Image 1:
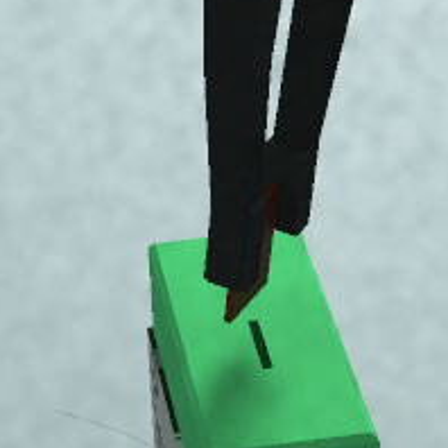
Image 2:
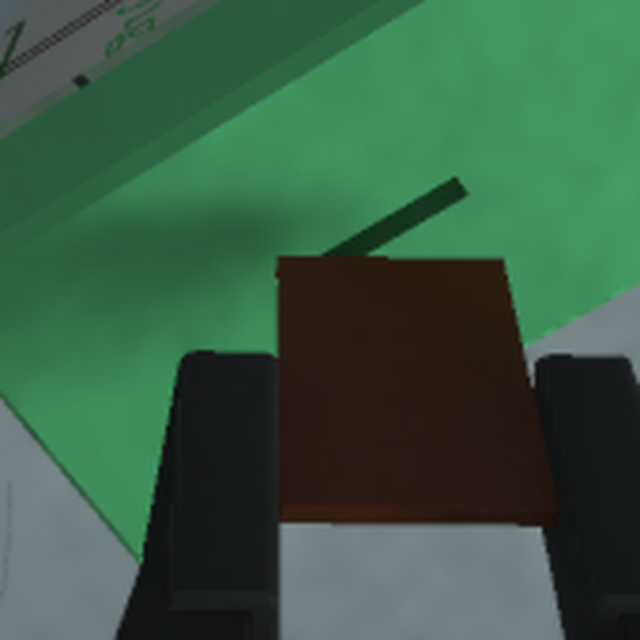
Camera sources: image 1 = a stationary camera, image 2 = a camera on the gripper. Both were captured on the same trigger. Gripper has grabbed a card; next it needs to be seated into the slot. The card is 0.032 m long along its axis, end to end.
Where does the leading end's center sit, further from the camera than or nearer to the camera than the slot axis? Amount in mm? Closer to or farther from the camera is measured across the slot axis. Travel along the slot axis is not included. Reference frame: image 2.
nearer, 5 mm
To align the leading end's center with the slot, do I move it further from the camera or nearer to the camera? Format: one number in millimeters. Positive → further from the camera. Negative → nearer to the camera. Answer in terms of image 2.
5
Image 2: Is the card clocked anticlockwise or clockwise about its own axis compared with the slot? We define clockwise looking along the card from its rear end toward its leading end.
clockwise
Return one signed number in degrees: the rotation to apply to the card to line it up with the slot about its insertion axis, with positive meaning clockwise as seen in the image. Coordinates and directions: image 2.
-35
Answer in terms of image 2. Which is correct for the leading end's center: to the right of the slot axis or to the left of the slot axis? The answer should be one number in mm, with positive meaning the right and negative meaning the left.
2
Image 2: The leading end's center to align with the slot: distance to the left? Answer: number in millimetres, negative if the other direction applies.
2
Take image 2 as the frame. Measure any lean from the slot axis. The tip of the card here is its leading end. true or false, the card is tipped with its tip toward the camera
true
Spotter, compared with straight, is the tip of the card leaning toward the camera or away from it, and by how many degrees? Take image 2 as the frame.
Toward the camera, 7°
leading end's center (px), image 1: (245, 302)
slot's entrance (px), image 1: (260, 344)
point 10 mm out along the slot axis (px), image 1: (259, 314)
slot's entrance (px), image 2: (370, 239)
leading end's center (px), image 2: (389, 263)
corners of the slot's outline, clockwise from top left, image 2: (274, 282), (455, 175), (469, 195), (288, 300)
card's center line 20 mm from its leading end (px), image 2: (406, 409)
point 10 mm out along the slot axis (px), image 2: (374, 290)
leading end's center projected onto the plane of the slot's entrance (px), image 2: (383, 202)
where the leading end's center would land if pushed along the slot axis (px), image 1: (247, 338)
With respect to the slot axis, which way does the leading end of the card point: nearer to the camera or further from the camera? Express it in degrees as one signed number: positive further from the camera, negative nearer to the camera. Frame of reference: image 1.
2
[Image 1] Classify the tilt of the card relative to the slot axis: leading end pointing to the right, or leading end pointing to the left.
left
